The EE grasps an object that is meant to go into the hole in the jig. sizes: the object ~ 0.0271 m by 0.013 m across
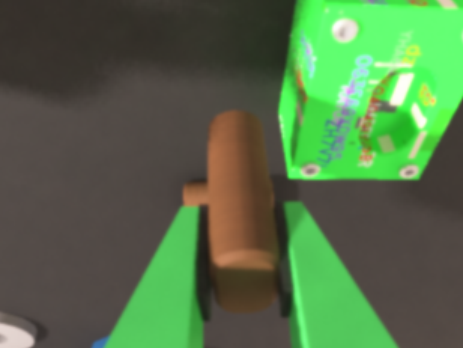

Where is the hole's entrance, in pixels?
[395, 115]
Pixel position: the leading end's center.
[236, 146]
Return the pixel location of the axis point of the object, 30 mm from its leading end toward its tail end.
[243, 256]
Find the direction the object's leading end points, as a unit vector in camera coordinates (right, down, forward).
[-0.06, -0.74, 0.67]
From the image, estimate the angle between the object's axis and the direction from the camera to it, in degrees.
48°
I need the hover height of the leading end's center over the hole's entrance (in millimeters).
12 mm
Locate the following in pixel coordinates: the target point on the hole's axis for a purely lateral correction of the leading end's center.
[409, 145]
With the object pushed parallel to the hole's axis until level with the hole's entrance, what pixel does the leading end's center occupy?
[235, 116]
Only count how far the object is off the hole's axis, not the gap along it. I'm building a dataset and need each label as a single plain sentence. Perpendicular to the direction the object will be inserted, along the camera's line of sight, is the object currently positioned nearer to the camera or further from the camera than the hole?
It is positioned nearer to the camera.
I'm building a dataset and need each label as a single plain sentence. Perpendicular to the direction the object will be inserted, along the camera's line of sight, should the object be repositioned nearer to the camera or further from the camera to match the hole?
It should be repositioned further from the camera.
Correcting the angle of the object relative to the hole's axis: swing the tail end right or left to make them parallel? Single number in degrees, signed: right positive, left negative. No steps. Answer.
0
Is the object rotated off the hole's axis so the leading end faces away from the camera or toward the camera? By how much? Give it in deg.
Toward, 4°
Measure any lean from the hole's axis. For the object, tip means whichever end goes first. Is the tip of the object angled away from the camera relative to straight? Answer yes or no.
no
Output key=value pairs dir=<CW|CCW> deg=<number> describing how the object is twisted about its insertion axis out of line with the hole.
dir=CCW deg=5
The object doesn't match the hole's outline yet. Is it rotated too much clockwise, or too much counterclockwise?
It's rotated too much counterclockwise.
